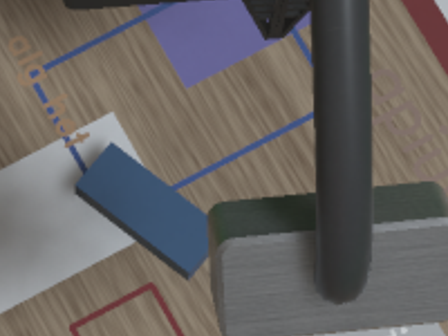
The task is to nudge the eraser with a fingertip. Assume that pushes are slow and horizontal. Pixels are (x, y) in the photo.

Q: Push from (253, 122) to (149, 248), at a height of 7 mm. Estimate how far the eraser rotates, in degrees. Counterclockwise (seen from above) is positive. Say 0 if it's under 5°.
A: -45
